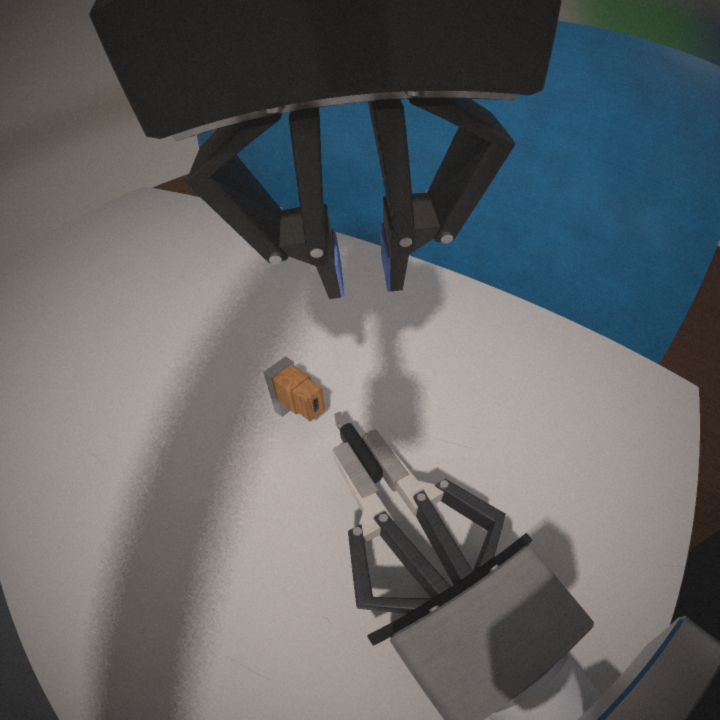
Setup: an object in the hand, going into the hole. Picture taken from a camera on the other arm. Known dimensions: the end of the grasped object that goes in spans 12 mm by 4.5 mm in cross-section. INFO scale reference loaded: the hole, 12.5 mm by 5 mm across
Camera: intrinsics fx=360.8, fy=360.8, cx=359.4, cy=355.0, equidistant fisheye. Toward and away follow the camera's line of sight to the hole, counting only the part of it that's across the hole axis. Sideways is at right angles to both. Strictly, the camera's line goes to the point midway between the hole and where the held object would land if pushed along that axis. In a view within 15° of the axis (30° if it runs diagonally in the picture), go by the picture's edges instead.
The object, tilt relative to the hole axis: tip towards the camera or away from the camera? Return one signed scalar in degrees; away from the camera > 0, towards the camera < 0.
11
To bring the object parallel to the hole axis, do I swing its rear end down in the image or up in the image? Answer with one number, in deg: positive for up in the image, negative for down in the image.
18
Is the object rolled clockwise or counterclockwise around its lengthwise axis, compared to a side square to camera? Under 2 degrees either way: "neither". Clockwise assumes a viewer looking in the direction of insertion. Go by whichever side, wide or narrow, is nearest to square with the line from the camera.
Clockwise
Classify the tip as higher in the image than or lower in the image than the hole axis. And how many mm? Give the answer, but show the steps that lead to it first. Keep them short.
Tip at (337, 418), hole at (315, 405)
Gap along the axis ≈ 18.9 mm
Pushed straight in, it lands at (317, 403)
Its miss has a component of 1.9 px up in the image
Scale that way ≈ 1.48 px/mm
Offset = 1.9 / 1.48 = 1.3 mm
Answer: Higher, 1.3 mm
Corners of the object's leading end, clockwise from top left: (333, 413), (340, 410), (341, 422), (335, 424)
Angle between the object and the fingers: 0 degrees
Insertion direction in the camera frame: [-0.76, -0.42, 0.49]
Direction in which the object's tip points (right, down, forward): [-0.47, -0.57, 0.67]
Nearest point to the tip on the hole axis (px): (336, 419)
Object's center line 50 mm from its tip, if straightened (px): (400, 459)
